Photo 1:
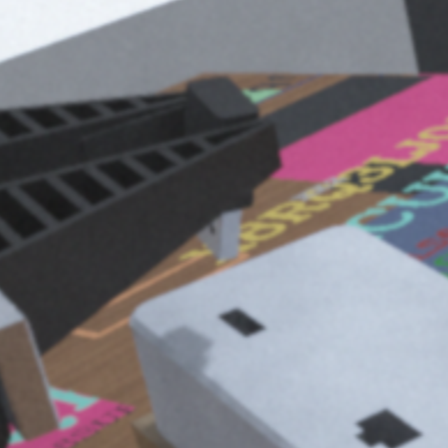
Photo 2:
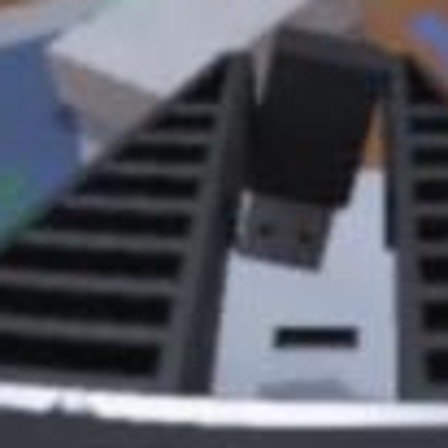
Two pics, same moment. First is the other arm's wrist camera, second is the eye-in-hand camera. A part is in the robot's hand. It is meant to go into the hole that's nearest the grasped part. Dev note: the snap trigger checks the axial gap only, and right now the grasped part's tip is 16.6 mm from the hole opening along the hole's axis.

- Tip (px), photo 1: (214, 244)
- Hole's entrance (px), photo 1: (241, 322)
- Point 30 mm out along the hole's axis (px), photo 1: (213, 190)
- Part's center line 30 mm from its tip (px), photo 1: (222, 112)
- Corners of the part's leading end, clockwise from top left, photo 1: (191, 230), (211, 226), (238, 257), (218, 262)
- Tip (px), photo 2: (278, 258)
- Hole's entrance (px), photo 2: (315, 338)
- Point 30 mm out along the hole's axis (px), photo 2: (310, 184)
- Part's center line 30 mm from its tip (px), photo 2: (325, 71)
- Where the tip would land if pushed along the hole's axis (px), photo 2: (283, 338)
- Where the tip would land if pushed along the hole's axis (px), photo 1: (230, 314)

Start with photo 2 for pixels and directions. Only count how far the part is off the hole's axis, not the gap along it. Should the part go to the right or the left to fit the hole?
It should go to the right.

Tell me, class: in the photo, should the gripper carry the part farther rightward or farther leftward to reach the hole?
It should carry it farther rightward.

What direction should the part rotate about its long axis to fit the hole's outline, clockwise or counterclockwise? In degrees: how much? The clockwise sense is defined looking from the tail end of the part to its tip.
Counterclockwise, 2°

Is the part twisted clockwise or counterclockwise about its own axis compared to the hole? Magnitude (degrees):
Clockwise, 2°

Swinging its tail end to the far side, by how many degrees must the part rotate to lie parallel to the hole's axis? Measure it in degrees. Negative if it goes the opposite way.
-8

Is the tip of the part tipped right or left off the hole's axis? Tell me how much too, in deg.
Left, 14°

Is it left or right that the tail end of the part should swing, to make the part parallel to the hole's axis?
Left

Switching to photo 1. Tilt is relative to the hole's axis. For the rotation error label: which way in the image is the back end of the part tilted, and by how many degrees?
Right, 13°
